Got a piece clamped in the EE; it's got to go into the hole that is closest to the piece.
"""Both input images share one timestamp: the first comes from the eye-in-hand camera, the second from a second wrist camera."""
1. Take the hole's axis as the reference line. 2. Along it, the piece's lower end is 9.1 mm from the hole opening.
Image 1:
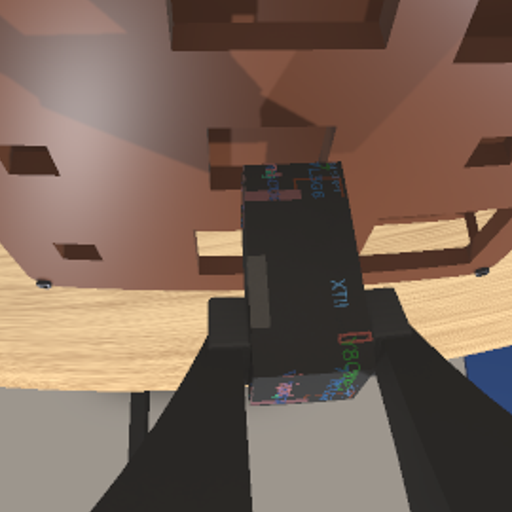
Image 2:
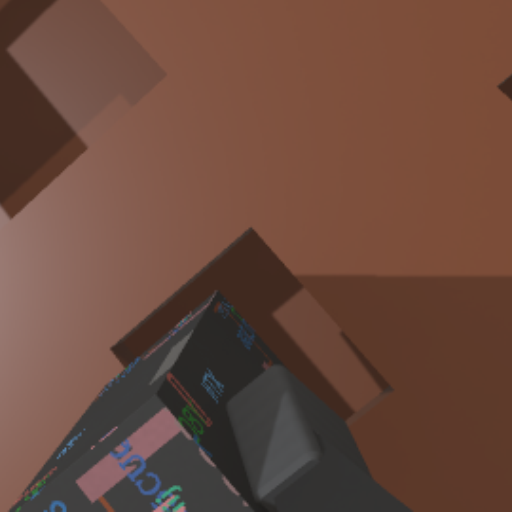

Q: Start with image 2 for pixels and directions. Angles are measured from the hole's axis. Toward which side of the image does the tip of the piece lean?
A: Left

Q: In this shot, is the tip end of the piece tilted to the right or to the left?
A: It's tilted to the left.

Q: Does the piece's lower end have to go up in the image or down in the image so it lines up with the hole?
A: Up

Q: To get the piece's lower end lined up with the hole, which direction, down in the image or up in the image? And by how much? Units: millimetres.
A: Up, 3.2 mm

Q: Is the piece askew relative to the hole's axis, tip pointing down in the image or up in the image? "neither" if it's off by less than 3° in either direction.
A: Up

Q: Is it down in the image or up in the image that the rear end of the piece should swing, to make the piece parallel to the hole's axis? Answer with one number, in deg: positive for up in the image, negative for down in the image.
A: 5.8

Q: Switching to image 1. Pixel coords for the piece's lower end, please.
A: [288, 191]

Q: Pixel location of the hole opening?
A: [268, 161]

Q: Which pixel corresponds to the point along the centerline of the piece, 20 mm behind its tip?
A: [296, 265]

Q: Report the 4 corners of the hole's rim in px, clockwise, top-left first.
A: [206, 128], [337, 125], [320, 187], [210, 190]

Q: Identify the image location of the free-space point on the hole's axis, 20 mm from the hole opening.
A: [273, 234]

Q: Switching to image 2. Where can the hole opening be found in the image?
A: [244, 368]

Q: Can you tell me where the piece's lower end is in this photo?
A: [213, 401]

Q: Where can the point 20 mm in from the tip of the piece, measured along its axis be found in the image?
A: [193, 451]

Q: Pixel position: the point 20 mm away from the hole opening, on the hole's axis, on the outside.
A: [218, 394]

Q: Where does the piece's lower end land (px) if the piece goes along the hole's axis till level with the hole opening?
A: [225, 388]

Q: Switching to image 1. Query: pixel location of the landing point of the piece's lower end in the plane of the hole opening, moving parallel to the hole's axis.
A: [285, 159]

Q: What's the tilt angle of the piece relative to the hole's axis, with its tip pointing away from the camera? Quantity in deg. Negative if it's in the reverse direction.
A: 6.9
